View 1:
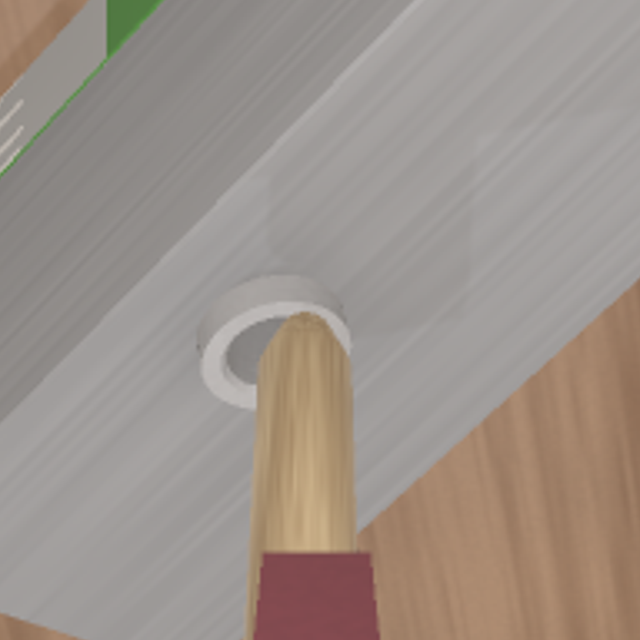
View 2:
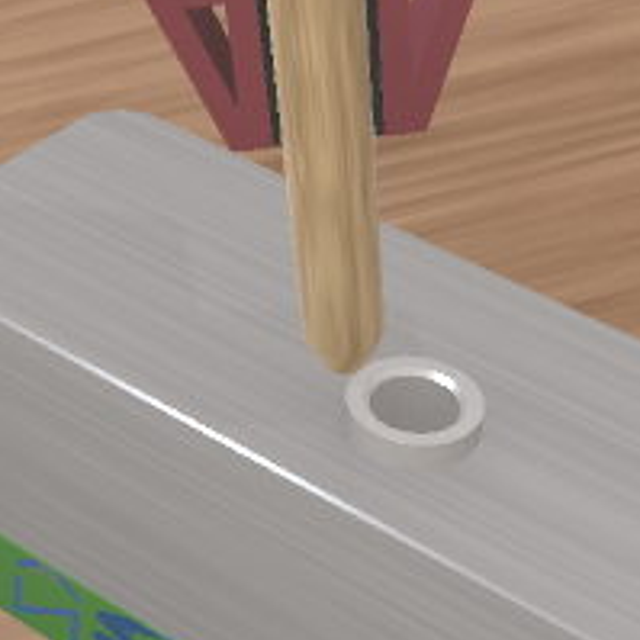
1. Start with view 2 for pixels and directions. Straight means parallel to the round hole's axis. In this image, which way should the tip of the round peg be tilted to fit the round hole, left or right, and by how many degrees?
Left, 7 degrees

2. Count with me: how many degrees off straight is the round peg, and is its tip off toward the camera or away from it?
13 degrees, away from the camera.

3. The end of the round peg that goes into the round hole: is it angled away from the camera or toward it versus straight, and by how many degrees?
Away from the camera, 13°

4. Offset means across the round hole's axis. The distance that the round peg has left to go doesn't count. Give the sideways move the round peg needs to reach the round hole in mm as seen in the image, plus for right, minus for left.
+5.7 mm
